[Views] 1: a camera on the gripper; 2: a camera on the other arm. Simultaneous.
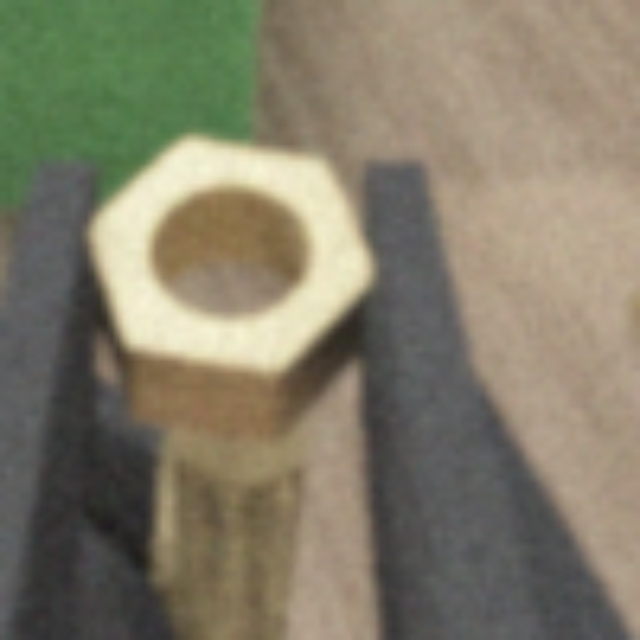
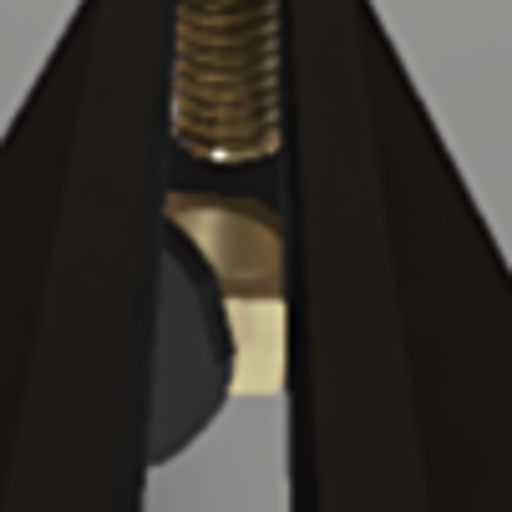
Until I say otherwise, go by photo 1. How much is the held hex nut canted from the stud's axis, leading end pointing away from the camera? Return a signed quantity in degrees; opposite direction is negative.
+11

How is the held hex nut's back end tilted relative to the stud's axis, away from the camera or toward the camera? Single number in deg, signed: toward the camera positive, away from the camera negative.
+11

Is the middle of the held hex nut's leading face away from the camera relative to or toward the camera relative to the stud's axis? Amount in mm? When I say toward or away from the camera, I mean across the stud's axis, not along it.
0 mm

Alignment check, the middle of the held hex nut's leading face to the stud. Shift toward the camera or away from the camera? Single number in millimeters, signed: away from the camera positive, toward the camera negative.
0
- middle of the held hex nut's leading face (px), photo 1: (229, 329)
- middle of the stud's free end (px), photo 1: (239, 432)
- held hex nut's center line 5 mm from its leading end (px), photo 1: (229, 283)
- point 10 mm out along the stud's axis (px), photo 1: (251, 322)
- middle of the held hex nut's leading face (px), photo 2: (224, 243)
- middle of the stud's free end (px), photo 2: (229, 135)
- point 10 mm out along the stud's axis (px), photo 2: (229, 245)
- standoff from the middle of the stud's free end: 9 mm
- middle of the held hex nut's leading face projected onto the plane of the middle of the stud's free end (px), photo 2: (224, 142)
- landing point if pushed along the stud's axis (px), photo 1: (219, 429)
